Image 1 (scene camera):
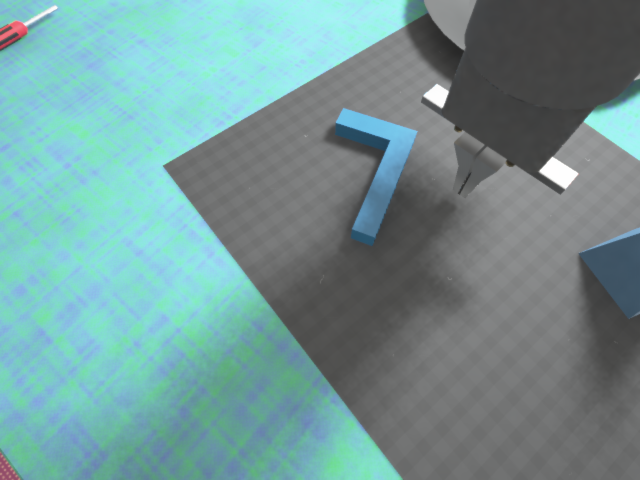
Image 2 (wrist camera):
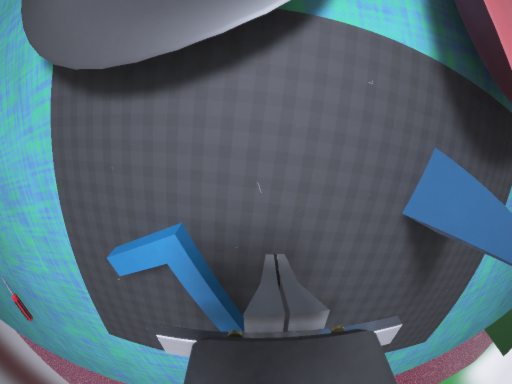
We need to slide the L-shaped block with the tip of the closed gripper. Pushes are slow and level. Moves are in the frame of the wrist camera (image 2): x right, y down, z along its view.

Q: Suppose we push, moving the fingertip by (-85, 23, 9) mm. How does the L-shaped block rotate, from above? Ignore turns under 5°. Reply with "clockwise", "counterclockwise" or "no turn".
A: counterclockwise

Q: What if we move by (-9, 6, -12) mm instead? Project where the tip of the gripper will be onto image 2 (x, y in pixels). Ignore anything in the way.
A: (259, 275)

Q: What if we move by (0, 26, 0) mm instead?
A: (273, 297)
